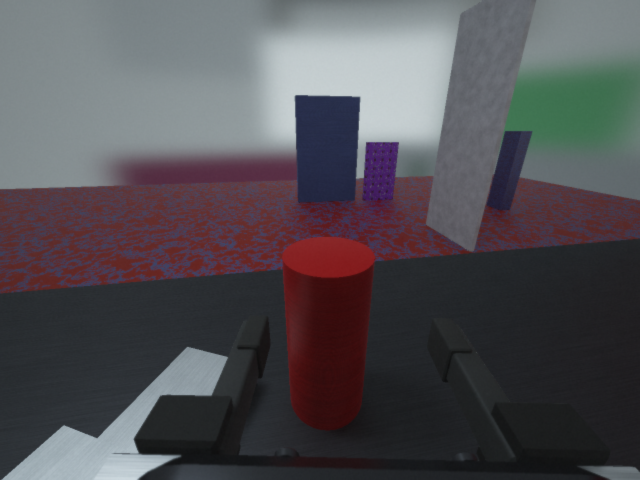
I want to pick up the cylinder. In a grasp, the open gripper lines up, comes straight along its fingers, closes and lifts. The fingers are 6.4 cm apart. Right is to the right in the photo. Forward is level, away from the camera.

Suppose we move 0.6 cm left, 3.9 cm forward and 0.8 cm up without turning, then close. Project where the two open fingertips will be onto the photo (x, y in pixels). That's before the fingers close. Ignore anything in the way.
[270, 267] and [392, 268]

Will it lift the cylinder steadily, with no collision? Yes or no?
Yes

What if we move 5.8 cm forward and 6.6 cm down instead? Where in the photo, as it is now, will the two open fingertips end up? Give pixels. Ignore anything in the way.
[290, 346] and [382, 348]

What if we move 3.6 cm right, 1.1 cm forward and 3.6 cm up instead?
[361, 237] and [527, 238]

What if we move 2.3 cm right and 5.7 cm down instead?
[325, 422] and [458, 425]

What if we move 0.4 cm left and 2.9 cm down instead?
[266, 381] and [410, 384]
